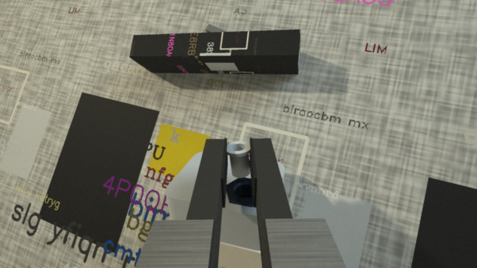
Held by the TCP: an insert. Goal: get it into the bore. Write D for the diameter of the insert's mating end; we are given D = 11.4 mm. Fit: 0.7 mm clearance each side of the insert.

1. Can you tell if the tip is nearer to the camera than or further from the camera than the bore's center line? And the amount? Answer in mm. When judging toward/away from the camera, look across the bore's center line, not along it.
4.1 mm further
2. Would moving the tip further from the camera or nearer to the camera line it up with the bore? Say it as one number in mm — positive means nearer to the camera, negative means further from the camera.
4.1
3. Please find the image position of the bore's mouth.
[245, 189]
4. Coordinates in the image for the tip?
[241, 172]
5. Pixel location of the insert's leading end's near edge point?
[240, 177]
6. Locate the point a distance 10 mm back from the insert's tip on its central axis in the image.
[239, 158]
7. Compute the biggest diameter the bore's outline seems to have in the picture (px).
21
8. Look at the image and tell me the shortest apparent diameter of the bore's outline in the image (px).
14
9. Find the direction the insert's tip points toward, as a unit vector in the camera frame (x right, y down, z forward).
[0.09, 0.90, 0.42]
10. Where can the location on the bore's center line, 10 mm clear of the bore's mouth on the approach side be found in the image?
[245, 176]
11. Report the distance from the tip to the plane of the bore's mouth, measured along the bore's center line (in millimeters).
9.9
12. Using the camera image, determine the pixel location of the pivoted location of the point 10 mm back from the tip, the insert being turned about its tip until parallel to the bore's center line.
[240, 158]
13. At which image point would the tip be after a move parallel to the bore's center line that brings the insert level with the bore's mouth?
[241, 185]
